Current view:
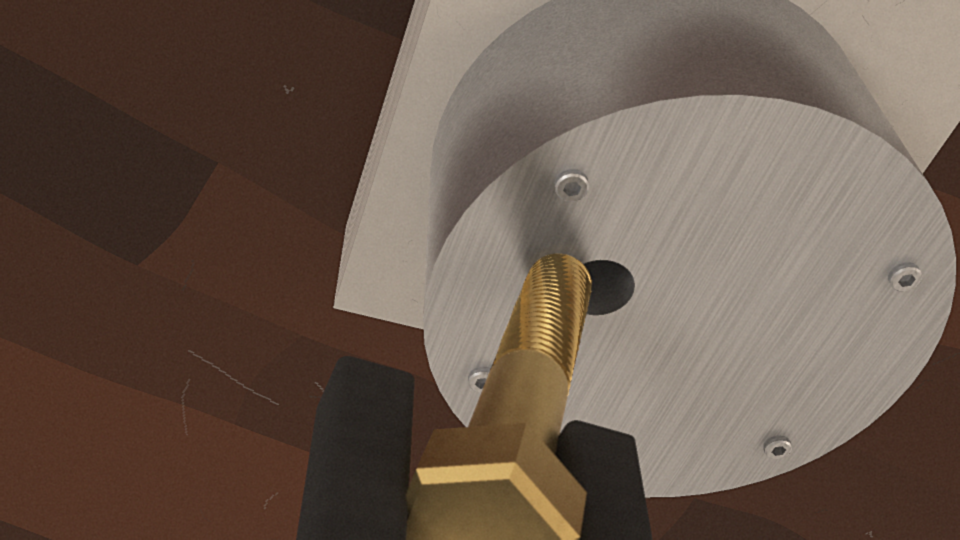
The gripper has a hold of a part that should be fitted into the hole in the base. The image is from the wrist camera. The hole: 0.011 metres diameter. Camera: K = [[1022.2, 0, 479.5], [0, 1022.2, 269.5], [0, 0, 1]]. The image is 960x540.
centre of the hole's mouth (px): (598, 288)
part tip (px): (559, 283)
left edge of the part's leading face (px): (527, 285)
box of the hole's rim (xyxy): [562, 259, 634, 315]
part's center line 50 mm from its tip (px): (508, 449)
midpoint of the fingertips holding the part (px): (478, 423)
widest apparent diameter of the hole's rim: 72 px
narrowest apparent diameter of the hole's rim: 55 px
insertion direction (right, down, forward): [-0.01, -0.62, 0.79]
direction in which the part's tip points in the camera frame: [0.18, -0.34, 0.92]
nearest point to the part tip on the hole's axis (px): (600, 295)
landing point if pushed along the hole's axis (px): (558, 275)
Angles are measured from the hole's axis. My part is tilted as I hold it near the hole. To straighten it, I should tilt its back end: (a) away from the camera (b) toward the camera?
a
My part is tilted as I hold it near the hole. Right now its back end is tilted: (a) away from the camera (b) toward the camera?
b
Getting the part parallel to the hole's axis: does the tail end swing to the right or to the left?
right
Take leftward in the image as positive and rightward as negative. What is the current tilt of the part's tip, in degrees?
-8°
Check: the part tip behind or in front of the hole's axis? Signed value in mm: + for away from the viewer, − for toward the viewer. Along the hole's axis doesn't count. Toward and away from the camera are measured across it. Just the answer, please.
-3.5
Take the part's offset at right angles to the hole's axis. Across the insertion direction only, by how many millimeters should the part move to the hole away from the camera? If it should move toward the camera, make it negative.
+3.5 mm
